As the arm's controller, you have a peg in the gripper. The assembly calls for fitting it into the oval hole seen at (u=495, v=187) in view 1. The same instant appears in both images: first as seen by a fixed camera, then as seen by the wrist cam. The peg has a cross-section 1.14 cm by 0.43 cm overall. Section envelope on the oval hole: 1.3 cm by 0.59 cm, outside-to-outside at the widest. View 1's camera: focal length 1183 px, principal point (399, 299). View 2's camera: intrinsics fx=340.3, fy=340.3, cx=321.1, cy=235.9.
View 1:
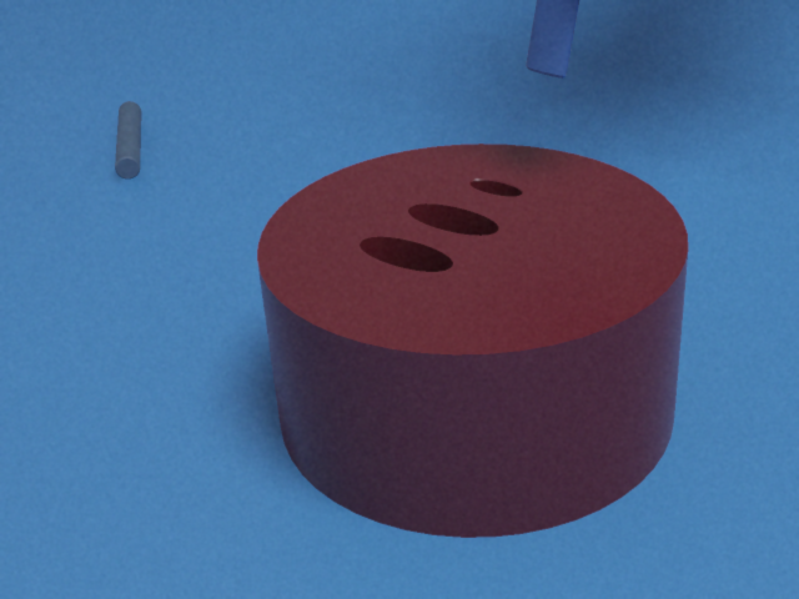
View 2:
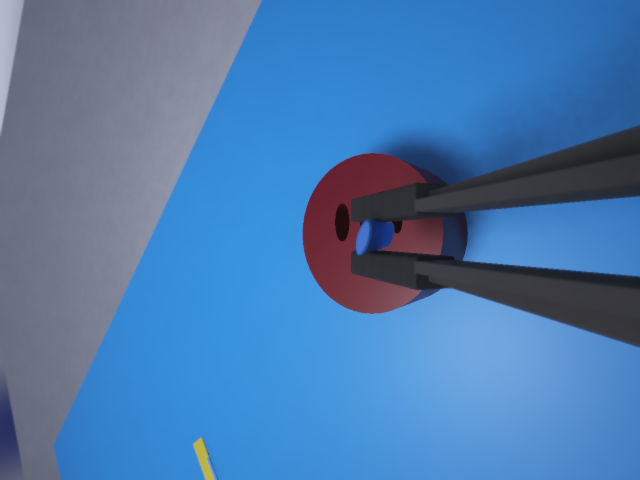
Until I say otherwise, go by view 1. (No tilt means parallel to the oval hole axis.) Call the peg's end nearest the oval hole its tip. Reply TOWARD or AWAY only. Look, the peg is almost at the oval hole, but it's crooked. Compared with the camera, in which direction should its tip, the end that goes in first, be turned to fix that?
AWAY

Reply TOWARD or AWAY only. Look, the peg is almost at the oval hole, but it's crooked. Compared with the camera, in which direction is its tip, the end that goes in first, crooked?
TOWARD

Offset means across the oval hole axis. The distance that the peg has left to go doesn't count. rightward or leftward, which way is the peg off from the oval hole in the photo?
rightward

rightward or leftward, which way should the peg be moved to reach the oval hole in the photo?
leftward

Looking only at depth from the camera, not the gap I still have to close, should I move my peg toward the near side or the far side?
Toward the near side.

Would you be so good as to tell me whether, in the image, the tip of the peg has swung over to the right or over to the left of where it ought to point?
It has swung 10° over to the left.

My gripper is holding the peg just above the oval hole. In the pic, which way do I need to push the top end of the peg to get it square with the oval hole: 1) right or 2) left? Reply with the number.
2

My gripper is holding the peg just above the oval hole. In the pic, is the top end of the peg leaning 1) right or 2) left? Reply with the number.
1
